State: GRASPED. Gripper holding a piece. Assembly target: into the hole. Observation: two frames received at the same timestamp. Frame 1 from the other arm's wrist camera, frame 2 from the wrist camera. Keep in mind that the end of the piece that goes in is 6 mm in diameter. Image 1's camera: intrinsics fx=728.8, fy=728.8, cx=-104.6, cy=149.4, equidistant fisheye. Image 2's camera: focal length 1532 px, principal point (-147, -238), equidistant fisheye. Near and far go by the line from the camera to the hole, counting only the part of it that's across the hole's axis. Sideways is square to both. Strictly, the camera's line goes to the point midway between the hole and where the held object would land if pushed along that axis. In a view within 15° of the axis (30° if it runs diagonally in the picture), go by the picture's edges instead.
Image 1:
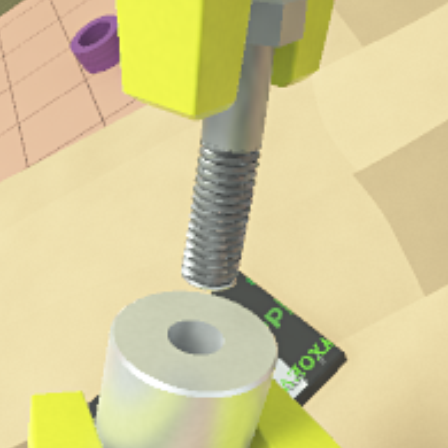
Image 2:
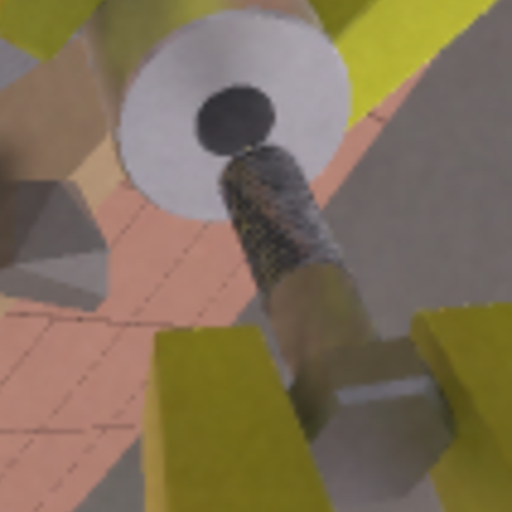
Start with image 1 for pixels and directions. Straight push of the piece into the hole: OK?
Yes. It's lined up and straight, so slide it straight in.
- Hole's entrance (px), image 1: (195, 337)
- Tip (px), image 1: (208, 276)
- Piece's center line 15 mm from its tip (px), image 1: (231, 135)
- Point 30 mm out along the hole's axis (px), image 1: (241, 56)
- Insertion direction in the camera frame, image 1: [0.03, 0.92, 0.38]
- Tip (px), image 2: (258, 176)
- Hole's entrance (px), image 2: (235, 121)
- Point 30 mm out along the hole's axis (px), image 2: (344, 380)
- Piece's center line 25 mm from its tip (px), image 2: (356, 408)
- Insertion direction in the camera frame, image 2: [0.00, -0.30, 0.95]
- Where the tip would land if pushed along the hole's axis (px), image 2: (235, 121)
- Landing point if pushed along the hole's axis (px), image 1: (195, 337)

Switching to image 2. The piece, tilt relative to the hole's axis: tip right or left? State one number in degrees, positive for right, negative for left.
0
